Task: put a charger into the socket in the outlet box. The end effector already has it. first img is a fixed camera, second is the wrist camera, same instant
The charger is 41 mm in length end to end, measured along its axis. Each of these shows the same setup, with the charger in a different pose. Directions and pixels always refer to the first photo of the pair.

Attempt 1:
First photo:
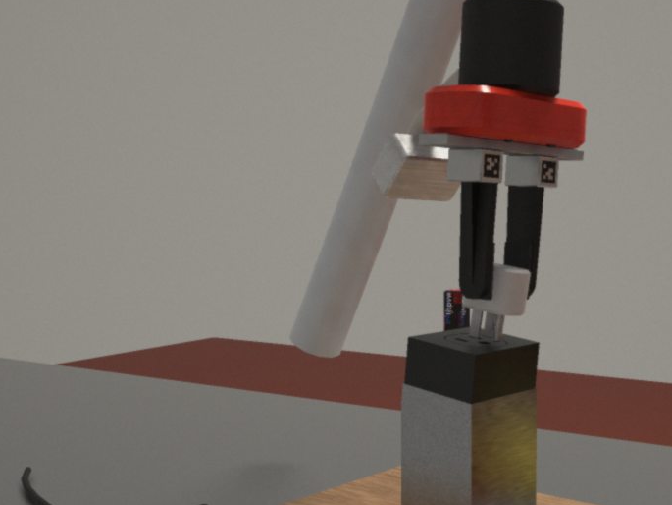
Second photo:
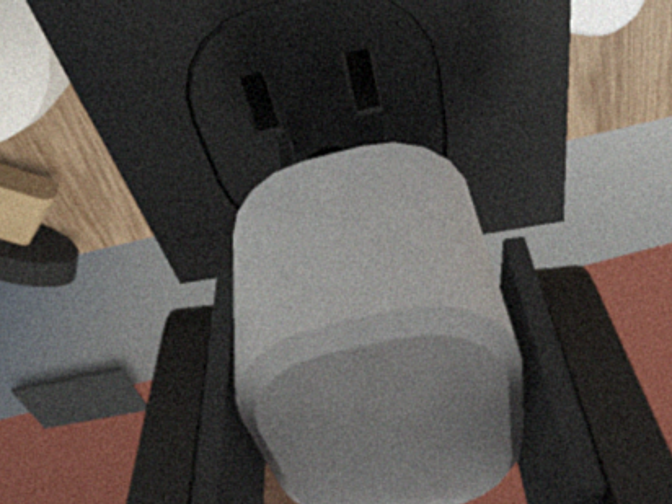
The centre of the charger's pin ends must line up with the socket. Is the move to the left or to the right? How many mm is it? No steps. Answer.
left, 6.8 mm
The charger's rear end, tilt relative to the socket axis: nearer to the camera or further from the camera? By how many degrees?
further, 4.2 degrees
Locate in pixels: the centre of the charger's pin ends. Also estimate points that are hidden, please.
(488, 339)

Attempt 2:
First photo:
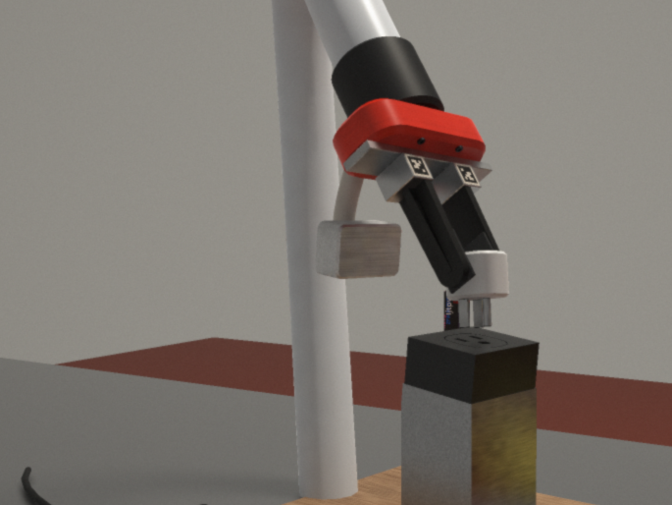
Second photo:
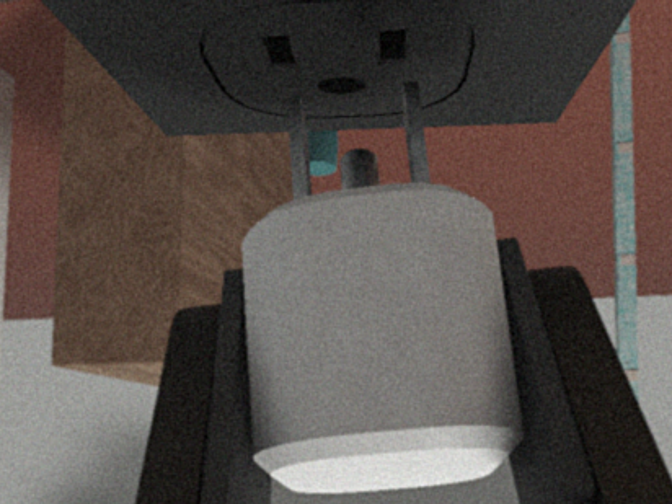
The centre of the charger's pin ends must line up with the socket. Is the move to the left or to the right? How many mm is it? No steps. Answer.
left, 1.2 mm
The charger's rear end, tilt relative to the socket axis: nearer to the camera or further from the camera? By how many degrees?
further, 13.4 degrees
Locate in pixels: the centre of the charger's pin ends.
(479, 327)

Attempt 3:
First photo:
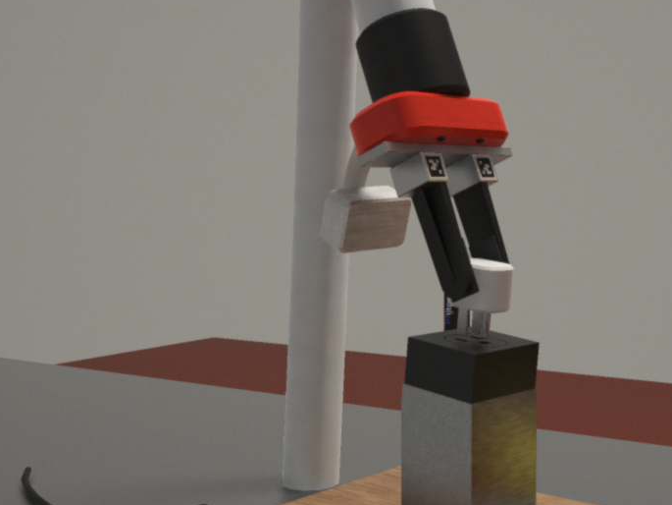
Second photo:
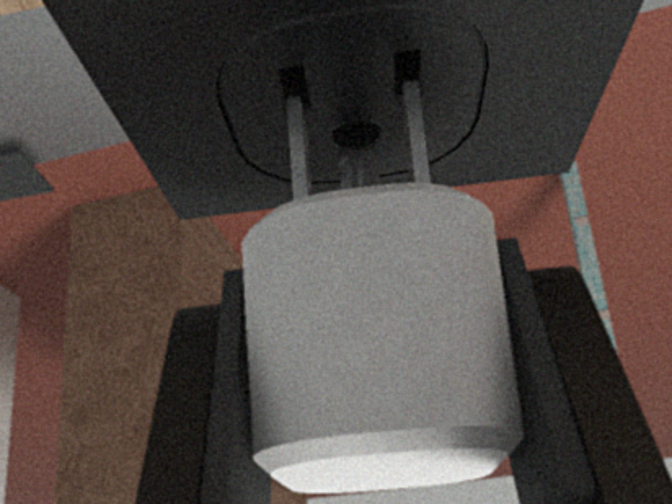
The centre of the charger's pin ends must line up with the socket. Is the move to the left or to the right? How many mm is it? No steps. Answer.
0.0 mm
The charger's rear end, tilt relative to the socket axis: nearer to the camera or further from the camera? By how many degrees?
0.0 degrees
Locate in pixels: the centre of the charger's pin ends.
(476, 335)

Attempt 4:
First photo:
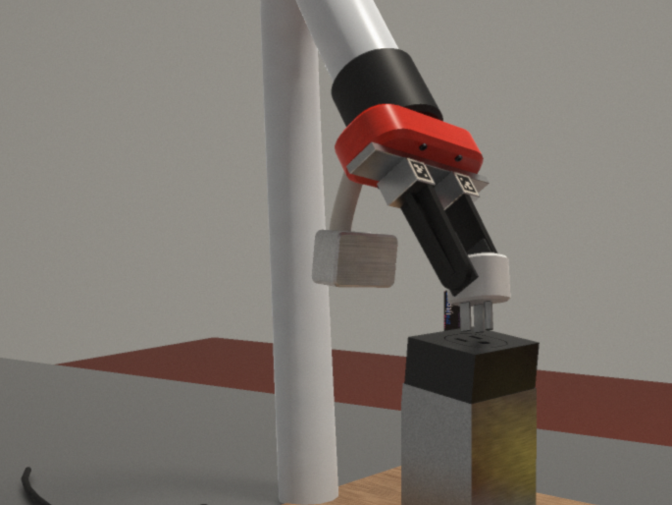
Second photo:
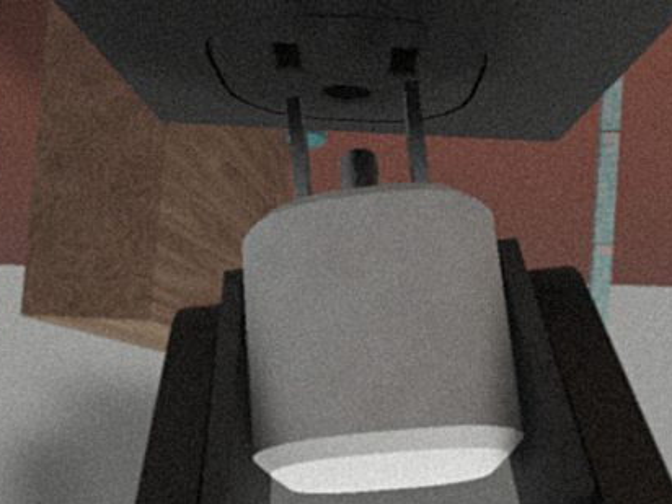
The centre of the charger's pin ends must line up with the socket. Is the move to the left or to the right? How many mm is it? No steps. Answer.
left, 2.2 mm
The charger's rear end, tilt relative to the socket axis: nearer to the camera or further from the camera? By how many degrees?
further, 17.6 degrees
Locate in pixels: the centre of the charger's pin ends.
(480, 331)
